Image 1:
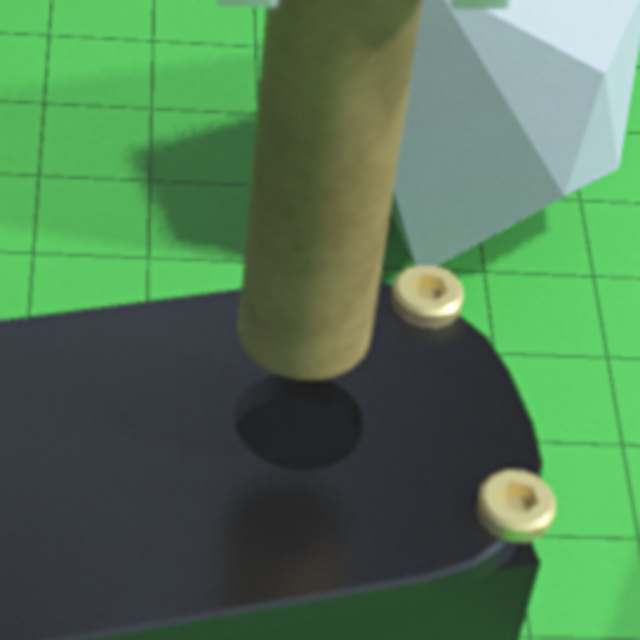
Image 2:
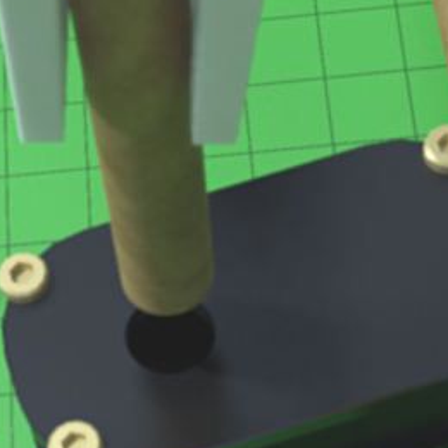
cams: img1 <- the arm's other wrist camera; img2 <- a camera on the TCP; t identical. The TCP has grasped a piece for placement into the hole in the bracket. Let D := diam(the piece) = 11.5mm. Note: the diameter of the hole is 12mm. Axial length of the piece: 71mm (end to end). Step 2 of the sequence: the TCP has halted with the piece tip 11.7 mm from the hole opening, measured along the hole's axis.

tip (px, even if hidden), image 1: (302, 341)
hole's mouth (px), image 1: (299, 420)
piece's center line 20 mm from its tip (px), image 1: (323, 169)
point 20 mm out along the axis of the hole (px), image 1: (318, 265)
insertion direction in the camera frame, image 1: [-0.11, 0.64, 0.76]
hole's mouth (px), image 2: (170, 333)
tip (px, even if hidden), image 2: (168, 280)
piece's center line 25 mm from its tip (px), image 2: (152, 162)
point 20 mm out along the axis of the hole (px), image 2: (158, 252)
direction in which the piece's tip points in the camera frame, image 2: [0.09, 0.39, 0.91]
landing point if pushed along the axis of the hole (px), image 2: (174, 326)
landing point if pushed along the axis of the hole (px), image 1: (291, 428)

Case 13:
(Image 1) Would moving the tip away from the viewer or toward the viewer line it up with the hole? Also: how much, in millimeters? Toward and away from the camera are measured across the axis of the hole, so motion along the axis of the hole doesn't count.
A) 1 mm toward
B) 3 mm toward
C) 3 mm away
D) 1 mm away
D

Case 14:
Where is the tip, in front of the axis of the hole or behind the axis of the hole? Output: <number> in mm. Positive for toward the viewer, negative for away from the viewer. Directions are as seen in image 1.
1

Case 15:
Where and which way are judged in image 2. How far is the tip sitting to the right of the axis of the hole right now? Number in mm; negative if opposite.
1

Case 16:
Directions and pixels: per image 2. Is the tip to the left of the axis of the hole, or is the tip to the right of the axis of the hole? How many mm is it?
1 mm right
